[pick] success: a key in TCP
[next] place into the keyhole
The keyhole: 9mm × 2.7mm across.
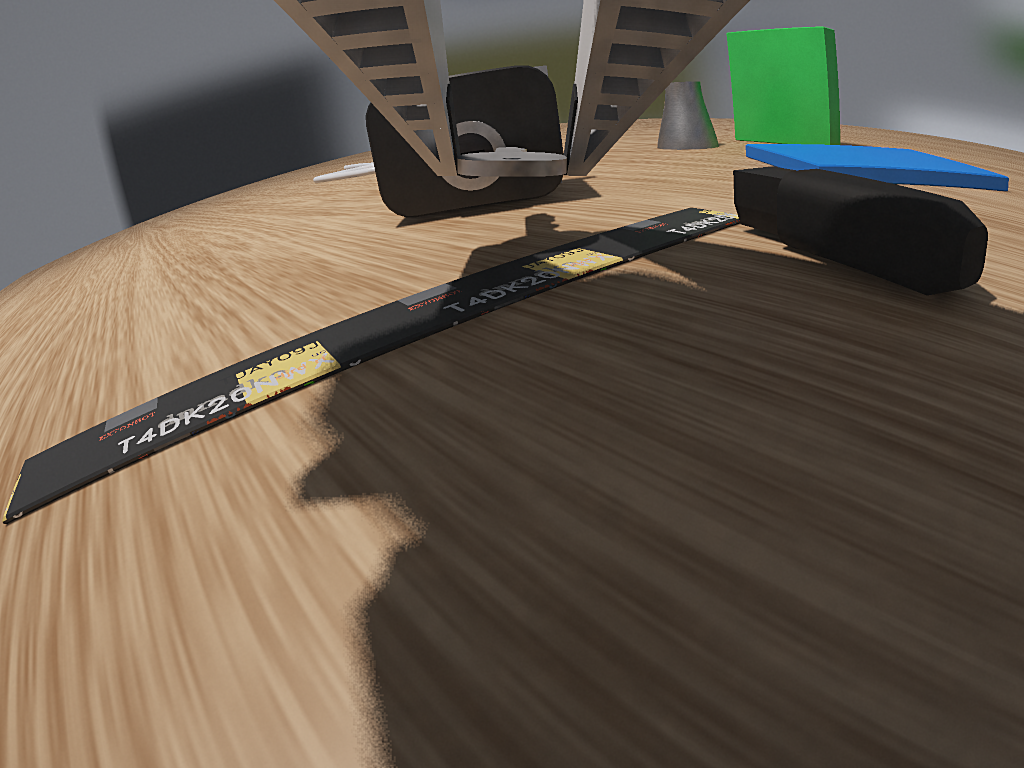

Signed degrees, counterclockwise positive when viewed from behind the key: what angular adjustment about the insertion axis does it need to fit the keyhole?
+8
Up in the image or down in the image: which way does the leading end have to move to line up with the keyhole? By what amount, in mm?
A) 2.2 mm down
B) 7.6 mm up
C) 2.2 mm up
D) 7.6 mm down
A
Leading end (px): [511, 151]
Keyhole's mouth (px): [470, 155]
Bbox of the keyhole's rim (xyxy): [455, 149, 485, 162]
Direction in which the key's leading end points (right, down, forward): [0.00, -0.48, 0.88]
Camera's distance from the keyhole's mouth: 17.1 cm
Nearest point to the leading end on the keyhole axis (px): [468, 158]
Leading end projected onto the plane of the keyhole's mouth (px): [511, 148]
